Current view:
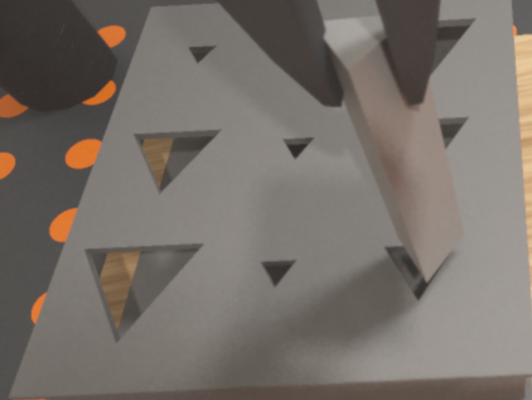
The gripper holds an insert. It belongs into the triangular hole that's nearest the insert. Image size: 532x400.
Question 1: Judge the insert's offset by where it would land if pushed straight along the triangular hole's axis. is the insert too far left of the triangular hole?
no

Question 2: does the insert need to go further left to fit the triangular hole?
yes

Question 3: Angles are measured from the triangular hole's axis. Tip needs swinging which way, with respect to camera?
Away from the camera.

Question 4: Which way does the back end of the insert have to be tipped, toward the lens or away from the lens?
Toward the lens

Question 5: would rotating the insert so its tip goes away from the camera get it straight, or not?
yes
